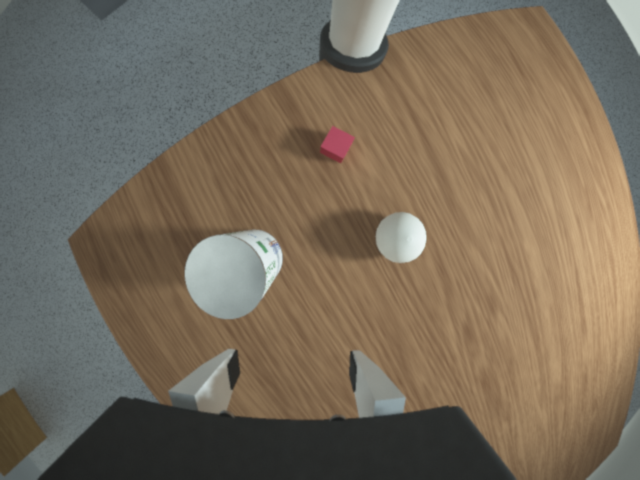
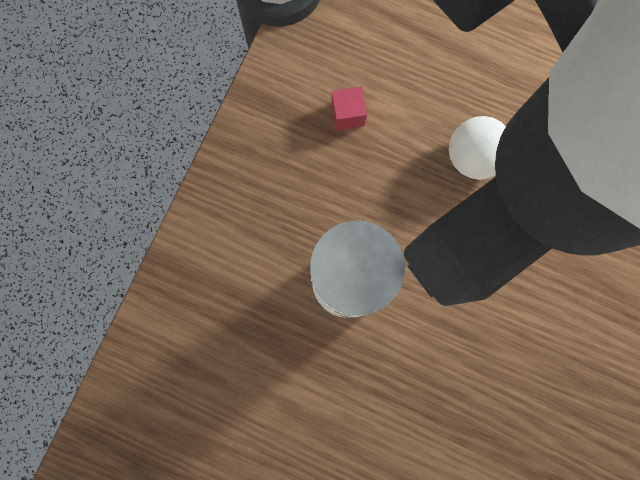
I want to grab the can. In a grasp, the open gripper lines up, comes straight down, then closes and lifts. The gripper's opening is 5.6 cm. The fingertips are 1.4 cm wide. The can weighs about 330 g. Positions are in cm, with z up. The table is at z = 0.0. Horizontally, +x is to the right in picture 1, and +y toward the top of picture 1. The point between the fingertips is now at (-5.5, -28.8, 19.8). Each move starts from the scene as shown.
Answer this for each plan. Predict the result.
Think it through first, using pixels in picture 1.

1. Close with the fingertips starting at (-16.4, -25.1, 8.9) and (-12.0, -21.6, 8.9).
Open fingertips: (183, 259) and (226, 220)
Their height above the table: 8.9 cm
Way in: clear.
The fingers overlap it by 3.3 cm from their tips.
They meet a corner or a slope.
That's too steep for friction to hold.
Answer: It slips out as the fingers close.

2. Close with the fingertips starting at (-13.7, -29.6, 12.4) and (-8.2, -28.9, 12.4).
Open fingertips: (198, 321) and (265, 316)
Their height above the table: 12.4 cm
Way in: clear.
Between the pads: nothing. They close 0.2 cm short of it.
Answer: The fingers miss it, and close on air.
